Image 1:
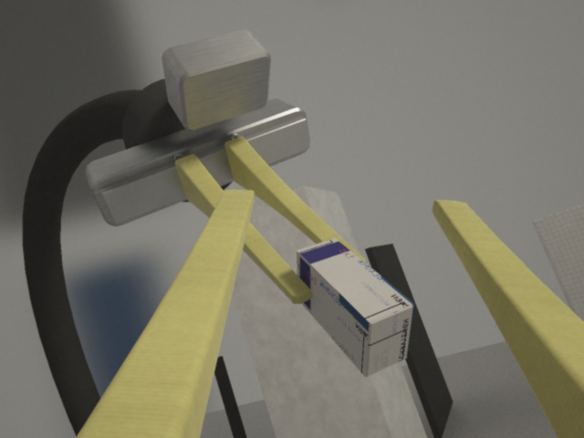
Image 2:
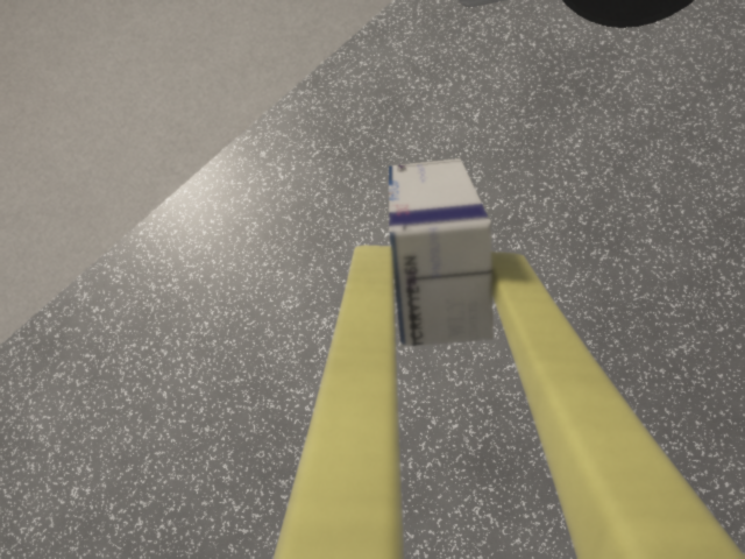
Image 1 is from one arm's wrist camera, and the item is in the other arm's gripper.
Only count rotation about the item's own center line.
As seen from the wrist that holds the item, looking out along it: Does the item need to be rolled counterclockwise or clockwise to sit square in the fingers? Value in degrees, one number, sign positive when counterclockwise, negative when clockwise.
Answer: -9
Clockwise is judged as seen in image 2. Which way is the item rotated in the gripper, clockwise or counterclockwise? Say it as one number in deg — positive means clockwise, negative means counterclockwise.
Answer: -9
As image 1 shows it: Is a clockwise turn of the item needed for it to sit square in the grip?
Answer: No
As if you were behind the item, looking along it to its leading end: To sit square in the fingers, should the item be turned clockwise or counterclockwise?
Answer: Clockwise
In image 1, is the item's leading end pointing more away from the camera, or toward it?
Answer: Toward
